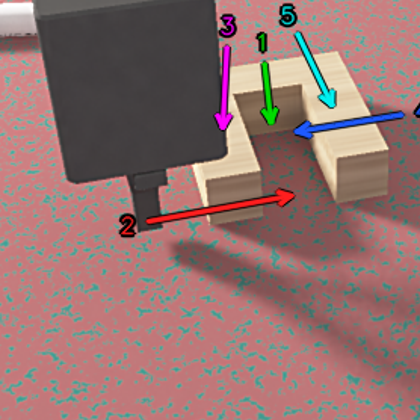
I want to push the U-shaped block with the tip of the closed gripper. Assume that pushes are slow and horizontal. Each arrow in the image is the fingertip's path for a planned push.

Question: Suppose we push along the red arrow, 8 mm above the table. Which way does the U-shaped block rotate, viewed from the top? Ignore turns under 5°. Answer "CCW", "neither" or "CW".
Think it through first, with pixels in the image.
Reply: The push goes from [148, 221] to [291, 195].
In the image, it goes mostly right.
The center of mass is at [275, 127]. Projected to the push's height, it's at [275, 134].
The push's line passes below the center of mass.
Pushing right, below the center of mass, turns it counterclockwise.
Answer: CCW
